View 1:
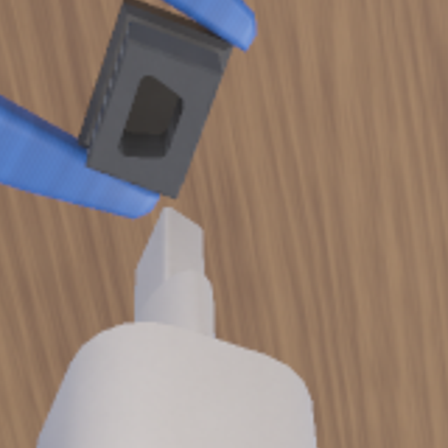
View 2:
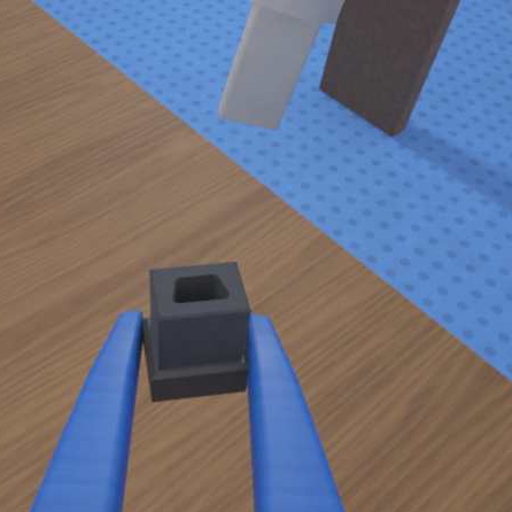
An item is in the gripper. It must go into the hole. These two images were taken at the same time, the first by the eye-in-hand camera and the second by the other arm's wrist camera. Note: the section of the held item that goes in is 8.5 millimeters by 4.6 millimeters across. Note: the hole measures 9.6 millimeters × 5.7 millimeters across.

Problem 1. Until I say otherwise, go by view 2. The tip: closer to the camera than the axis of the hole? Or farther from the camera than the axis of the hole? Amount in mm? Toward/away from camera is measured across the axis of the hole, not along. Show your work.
Tip at (244, 116), hole at (199, 288)
Gap along the axis ≈ 28.3 mm
Pushed straight in, it lands at (225, 267)
Its miss has a component of 22.9 px farther from the camera
Scale that way ≈ 4.33 px/mm
Offset = 22.9 / 4.33 = 5.3 mm
Answer: 5.3 mm farther
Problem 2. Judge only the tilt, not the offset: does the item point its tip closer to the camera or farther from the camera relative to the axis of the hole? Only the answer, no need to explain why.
Closer
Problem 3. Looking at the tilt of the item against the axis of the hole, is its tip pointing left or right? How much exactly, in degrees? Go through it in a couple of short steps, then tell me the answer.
Tip at (244, 116)
10 mm back along its center line: (274, 37)
If it were straight, that would be at (254, 38)
The difference has a component of 20.0 px right
At about 8.47 px/mm, that's 20.0 / 8.47 = 2.4 mm
Its back end leans asin(2.4 / 10) = 14° that way, so its tip points left
Answer: 14° left
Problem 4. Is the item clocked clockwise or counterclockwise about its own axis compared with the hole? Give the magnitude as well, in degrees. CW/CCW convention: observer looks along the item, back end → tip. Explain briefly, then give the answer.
Across its tip, its midline runs from (214, 110) to (273, 123)
Matched to the hole, that would run from (215, 110) to (273, 122)
So it's rolled about 1° clockwise
Answer: 1° clockwise
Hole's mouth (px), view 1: (152, 121)
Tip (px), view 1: (170, 245)
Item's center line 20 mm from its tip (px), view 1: (171, 370)
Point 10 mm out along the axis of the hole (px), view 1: (151, 140)
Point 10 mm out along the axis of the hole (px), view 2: (202, 244)
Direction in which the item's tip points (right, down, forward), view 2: [-0.27, 0.68, 0.68]
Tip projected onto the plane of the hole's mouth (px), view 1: (170, 176)
